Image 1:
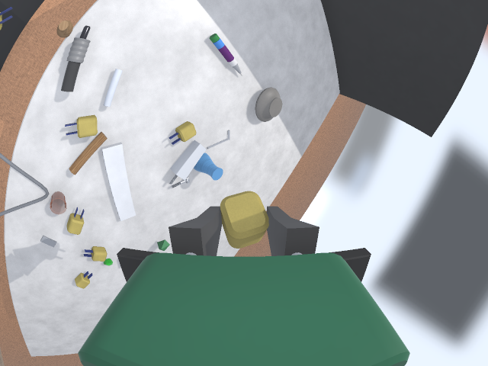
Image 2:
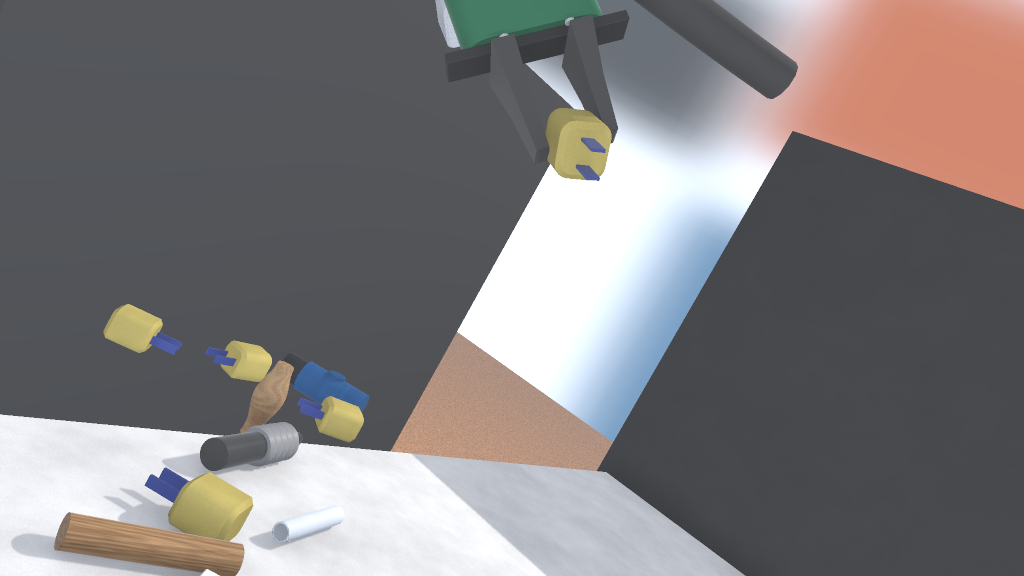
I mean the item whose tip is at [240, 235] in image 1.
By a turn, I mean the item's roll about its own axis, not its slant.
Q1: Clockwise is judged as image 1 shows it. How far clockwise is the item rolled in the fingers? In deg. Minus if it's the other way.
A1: -19
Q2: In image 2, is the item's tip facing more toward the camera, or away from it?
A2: toward
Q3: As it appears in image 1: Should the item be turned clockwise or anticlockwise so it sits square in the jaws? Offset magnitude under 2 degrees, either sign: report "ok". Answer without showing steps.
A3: clockwise
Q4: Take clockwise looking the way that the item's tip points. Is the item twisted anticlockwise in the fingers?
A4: yes
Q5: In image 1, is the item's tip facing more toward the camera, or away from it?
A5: away
